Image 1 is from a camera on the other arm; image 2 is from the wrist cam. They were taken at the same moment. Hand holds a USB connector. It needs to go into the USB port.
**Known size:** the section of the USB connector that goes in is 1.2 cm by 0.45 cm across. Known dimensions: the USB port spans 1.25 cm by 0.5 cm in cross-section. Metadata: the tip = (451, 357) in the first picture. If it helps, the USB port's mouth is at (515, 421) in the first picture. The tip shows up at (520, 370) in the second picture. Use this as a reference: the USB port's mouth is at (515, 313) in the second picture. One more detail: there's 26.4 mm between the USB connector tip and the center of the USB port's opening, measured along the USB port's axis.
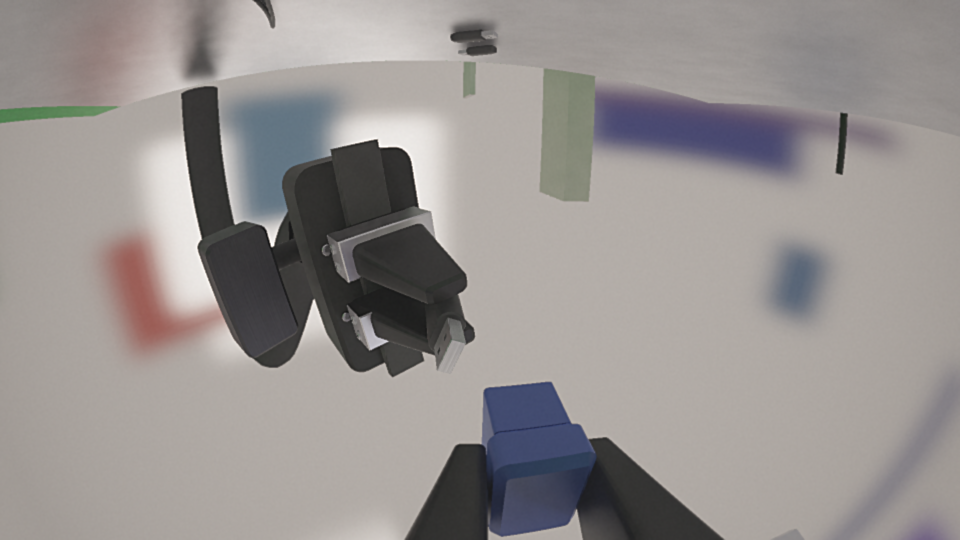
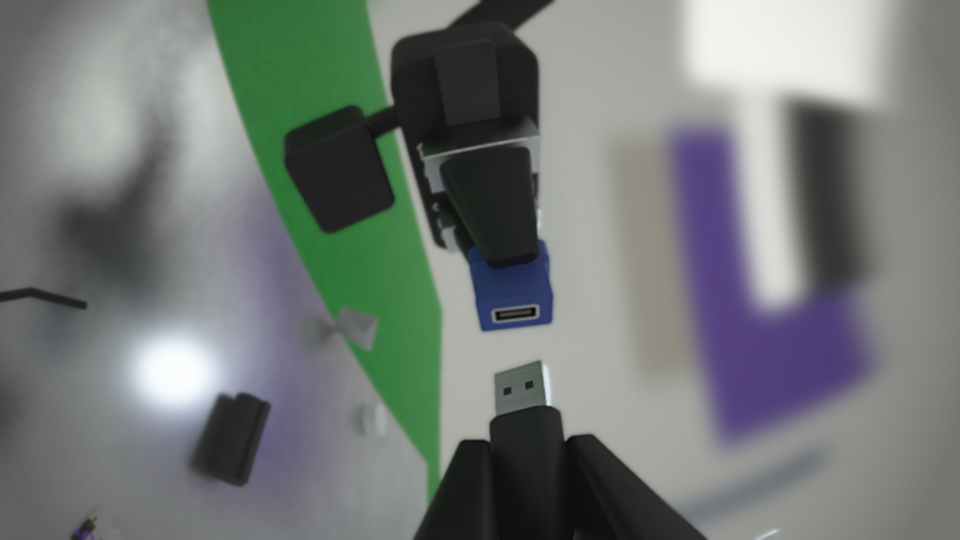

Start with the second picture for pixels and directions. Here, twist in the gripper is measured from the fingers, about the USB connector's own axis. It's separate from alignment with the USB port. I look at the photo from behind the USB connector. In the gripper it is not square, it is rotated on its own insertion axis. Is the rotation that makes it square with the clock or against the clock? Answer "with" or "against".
with

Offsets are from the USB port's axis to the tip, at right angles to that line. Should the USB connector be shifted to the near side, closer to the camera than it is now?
No

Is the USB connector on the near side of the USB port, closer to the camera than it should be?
Yes

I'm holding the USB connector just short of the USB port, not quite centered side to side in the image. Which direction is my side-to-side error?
Leftward.

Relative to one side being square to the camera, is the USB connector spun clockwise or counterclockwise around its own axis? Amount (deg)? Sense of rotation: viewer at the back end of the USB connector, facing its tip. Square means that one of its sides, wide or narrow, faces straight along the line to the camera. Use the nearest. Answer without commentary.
22.2° counterclockwise

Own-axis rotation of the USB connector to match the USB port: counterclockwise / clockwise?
Clockwise

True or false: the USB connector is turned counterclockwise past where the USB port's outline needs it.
True

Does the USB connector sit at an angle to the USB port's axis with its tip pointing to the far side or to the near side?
Far side

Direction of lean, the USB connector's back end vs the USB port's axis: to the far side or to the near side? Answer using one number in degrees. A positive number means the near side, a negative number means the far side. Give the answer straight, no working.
2.0

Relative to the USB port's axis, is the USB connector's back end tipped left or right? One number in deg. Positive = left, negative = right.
1.5

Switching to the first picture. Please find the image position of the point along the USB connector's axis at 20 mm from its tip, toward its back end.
(444, 321)

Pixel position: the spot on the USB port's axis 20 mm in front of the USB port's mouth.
(499, 370)

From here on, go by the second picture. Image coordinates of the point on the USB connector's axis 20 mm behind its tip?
(527, 451)

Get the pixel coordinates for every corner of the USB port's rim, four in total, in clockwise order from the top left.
(494, 311), (536, 306), (536, 316), (496, 321)

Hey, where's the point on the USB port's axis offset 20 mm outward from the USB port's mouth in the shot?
(523, 371)

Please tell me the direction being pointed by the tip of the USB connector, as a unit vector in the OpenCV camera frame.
[-0.01, -0.69, 0.72]

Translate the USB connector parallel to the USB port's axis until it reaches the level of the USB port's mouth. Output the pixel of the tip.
(509, 286)

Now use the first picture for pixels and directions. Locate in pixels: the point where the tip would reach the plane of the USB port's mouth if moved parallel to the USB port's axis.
(460, 423)
